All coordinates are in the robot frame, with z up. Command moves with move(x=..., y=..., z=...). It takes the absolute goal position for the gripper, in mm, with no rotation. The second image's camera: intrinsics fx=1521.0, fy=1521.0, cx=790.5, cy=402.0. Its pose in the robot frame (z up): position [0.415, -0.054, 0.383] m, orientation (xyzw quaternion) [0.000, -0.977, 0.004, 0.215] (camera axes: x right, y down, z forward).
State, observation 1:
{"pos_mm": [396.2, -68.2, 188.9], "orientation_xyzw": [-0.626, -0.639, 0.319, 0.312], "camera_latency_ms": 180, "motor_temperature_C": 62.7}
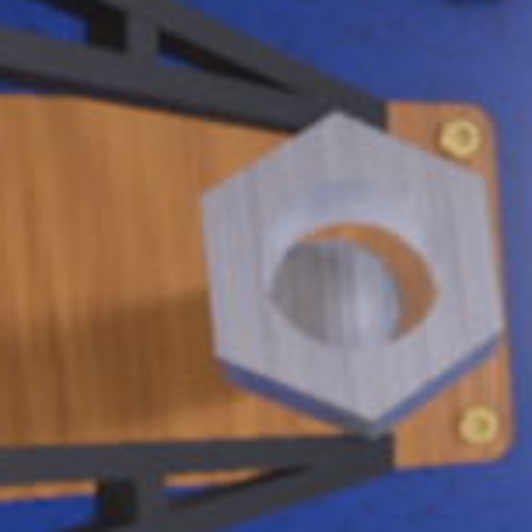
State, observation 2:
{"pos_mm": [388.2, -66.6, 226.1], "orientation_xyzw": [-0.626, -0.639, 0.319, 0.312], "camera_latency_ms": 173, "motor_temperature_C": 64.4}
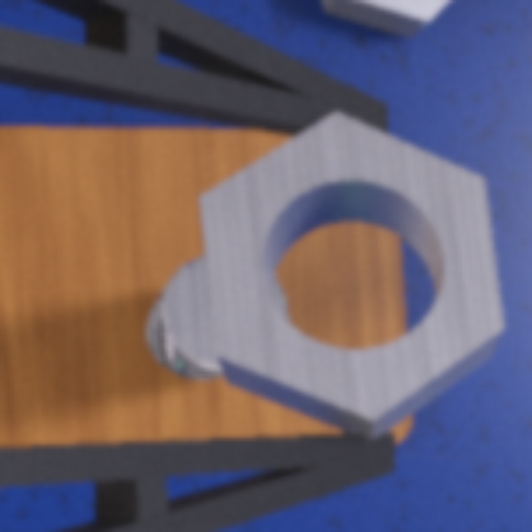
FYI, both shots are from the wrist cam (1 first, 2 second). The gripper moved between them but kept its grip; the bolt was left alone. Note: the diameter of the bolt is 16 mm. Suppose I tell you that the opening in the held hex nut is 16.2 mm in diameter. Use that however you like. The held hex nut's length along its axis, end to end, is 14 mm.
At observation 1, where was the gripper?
[396.2, -68.2, 188.9]

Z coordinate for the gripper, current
226.1

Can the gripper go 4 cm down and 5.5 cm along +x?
move(x=443.2, y=-66.6, z=186.1)
